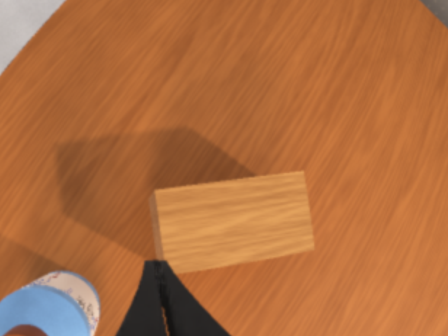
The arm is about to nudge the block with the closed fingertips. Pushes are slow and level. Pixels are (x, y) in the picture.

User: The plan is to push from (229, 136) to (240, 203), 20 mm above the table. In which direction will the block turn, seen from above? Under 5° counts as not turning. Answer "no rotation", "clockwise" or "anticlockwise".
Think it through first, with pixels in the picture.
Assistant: In the picture, it goes mostly down.
The center of mass is at (225, 222). Projected to the push's height, it's at (220, 222).
The push's line passes right of the center of mass.
Pushing down, right of the center of mass, turns it clockwise.
Answer: clockwise
